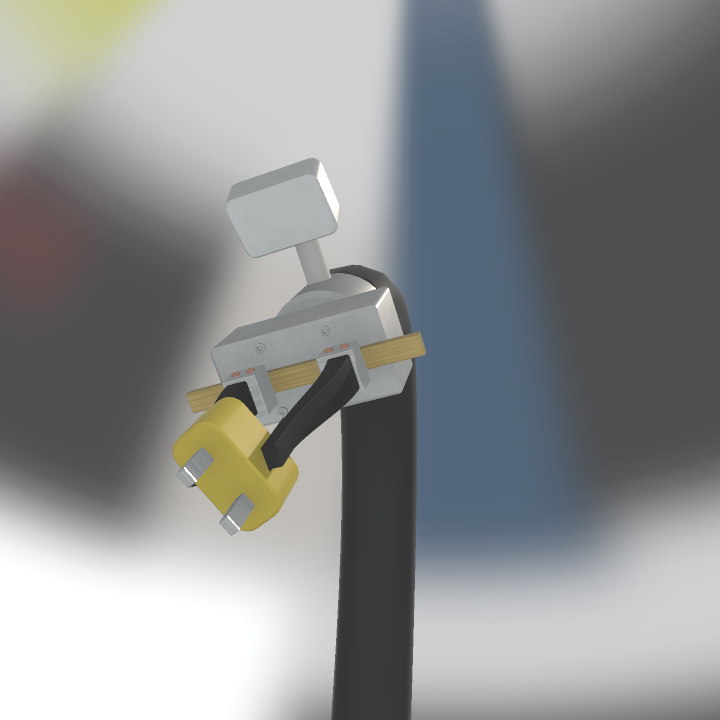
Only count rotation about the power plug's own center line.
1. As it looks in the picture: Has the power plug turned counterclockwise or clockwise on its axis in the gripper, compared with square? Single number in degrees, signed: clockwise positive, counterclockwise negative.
-23

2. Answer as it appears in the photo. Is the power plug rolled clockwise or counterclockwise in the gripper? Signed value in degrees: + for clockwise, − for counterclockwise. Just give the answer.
-23
